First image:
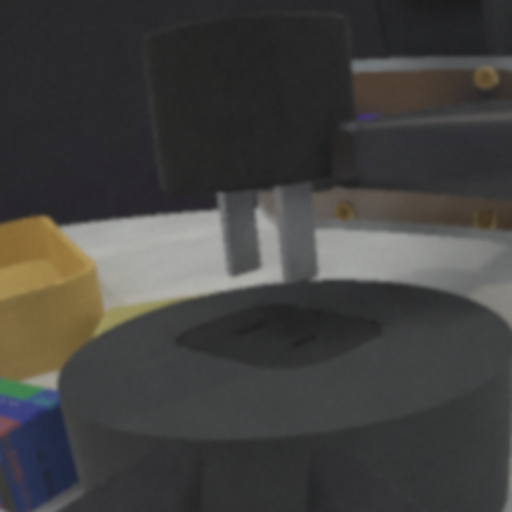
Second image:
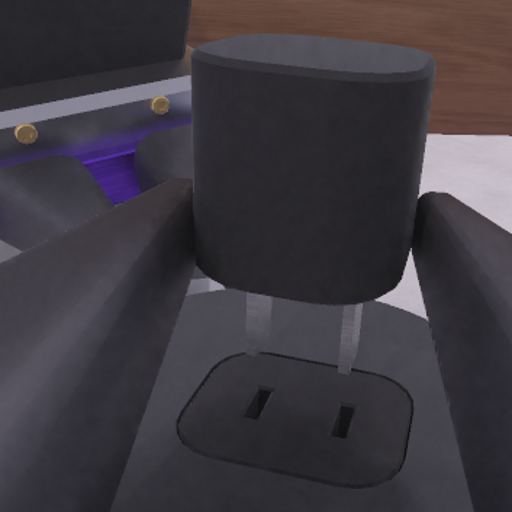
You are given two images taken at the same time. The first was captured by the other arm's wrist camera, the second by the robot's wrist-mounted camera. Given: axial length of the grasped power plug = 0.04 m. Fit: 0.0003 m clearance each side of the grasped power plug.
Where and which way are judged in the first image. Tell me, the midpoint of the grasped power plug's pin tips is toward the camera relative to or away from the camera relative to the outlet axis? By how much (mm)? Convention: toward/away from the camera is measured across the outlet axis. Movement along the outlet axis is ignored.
Toward, 0.2 mm
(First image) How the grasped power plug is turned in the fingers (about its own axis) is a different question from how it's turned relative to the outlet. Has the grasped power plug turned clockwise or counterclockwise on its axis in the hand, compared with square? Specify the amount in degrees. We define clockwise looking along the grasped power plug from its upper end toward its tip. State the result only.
Clockwise, 14°
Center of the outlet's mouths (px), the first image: (277, 332)
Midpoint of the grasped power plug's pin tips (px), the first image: (272, 276)
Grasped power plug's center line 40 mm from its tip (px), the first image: (245, 23)
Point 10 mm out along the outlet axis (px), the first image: (271, 273)
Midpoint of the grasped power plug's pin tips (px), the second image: (302, 354)
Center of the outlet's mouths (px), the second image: (300, 410)
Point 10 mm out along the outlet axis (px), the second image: (304, 351)
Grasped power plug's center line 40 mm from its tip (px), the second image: (322, 50)
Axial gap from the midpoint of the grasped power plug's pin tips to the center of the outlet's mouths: 9.5 mm
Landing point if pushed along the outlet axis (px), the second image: (298, 410)
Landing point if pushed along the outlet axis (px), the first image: (278, 332)
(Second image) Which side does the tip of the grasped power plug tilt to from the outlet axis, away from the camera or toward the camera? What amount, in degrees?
0°
